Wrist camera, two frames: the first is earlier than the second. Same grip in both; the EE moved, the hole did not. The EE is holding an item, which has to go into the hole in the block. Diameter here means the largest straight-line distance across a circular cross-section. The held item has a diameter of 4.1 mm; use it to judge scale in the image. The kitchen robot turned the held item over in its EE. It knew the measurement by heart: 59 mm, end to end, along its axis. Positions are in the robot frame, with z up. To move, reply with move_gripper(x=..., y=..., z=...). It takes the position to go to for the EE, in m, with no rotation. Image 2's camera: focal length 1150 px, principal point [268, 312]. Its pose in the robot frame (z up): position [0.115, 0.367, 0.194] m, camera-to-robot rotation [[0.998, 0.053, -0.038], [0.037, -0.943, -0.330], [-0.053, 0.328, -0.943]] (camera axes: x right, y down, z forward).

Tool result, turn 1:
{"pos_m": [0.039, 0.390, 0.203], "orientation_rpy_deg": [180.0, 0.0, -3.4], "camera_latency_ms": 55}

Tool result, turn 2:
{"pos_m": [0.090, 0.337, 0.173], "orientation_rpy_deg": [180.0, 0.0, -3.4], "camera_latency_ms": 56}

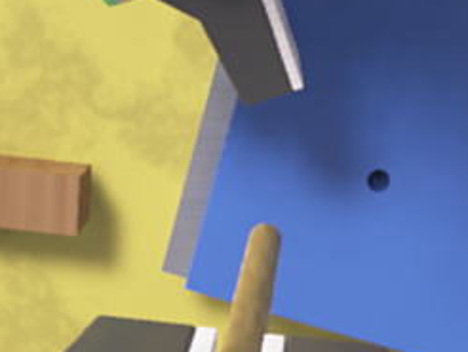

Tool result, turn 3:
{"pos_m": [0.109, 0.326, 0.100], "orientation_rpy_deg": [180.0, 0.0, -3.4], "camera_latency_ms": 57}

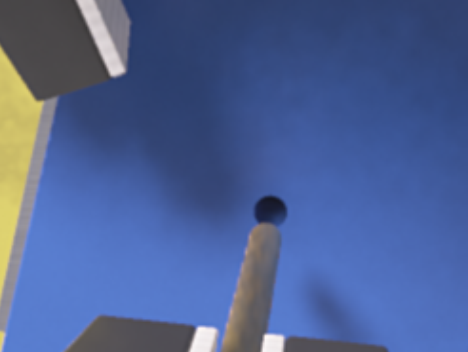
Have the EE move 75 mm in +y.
move_gripper(x=0.109, y=0.401, z=0.100)

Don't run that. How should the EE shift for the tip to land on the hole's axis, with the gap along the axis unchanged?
move_gripper(x=0.109, y=0.327, z=0.100)

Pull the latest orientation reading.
[180.0, 0.0, -3.4]
